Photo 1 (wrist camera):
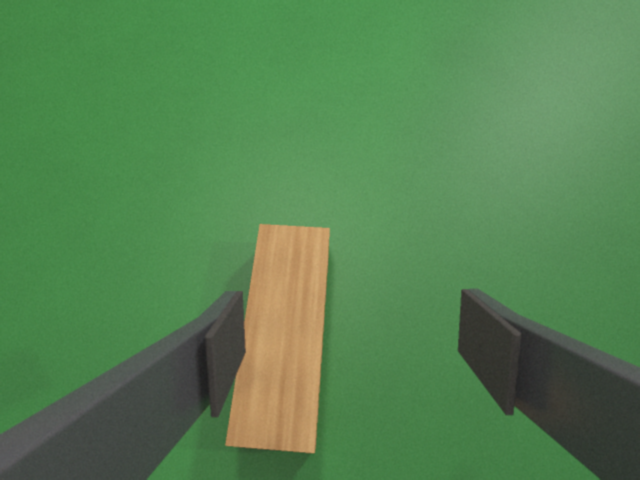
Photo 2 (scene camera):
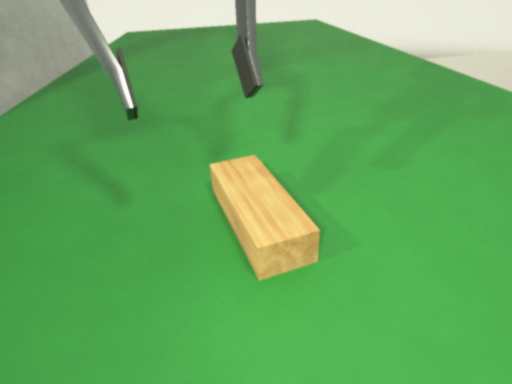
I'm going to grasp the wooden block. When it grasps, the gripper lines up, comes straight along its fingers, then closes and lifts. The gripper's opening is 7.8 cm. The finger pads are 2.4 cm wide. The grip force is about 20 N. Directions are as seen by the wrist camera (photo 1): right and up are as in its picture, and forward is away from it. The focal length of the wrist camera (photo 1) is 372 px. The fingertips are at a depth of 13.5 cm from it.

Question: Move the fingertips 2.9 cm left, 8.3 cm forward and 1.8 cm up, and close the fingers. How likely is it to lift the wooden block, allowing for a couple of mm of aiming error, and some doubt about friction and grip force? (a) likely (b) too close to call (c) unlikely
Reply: b

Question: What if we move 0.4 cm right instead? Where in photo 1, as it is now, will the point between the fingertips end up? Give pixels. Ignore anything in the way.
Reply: [363, 321]

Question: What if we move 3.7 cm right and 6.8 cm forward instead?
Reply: [408, 294]
